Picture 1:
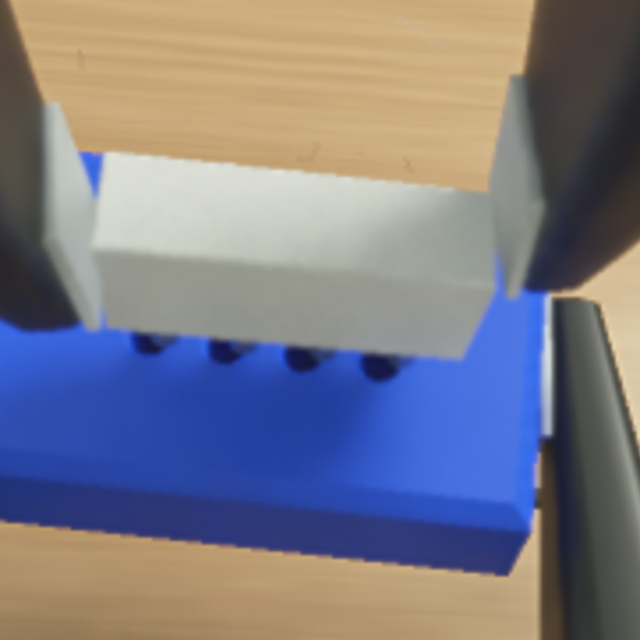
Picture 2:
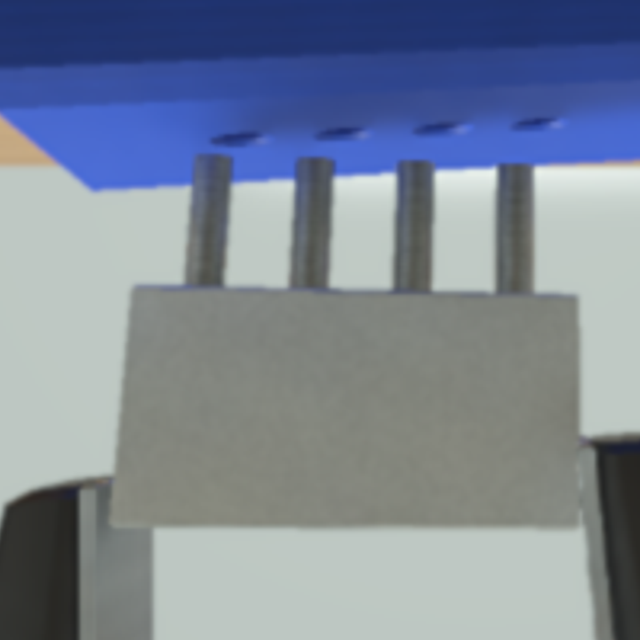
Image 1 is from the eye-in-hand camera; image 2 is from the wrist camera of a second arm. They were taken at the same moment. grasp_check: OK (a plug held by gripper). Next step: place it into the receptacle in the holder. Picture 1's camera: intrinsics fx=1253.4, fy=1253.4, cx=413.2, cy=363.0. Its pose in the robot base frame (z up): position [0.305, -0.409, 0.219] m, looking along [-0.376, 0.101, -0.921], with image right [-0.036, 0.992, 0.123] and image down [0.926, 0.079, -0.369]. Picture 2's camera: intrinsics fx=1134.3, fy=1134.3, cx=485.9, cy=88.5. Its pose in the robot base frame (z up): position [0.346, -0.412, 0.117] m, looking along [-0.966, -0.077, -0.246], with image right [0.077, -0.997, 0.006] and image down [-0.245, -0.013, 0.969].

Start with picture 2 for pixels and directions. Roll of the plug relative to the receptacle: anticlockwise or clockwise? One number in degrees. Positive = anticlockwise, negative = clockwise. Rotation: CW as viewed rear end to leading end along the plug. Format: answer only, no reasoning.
4

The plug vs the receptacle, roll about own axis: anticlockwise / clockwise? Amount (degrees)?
4° anticlockwise

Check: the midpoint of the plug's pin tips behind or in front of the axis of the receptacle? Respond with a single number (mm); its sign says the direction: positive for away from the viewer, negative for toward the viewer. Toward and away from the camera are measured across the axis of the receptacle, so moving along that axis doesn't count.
-0.3

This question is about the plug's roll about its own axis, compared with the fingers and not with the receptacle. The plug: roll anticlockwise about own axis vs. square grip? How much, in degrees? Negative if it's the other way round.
-8

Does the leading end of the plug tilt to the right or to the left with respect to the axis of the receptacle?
right

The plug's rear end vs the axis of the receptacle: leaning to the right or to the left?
left

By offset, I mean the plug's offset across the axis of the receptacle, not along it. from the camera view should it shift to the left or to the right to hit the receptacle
to the right

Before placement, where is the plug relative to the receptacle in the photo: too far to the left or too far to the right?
It's too far to the left.

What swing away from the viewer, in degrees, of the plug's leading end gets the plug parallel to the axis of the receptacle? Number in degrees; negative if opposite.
0

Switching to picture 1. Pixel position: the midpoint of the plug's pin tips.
(285, 343)

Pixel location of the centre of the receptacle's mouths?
(263, 348)

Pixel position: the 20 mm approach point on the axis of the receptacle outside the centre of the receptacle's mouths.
(249, 261)

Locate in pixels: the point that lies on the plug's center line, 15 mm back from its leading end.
(293, 281)

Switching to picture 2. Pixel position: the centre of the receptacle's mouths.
(393, 132)

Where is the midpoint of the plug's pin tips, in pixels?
(366, 161)

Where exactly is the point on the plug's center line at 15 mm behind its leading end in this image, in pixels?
(357, 354)

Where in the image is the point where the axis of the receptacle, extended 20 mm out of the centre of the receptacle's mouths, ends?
(409, 386)

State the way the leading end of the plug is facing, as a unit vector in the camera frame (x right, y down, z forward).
[0.02, -0.97, 0.25]

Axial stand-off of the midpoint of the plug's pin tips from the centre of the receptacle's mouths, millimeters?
2.3 mm

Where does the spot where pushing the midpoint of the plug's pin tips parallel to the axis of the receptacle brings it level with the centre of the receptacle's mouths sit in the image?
(364, 133)

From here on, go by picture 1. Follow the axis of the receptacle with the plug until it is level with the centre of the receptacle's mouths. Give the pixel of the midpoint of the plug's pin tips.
(286, 352)

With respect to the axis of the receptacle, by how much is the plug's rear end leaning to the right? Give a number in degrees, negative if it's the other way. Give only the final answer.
5

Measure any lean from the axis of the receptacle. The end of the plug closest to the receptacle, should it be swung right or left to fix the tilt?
It should be swung right.

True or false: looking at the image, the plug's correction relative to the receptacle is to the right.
False
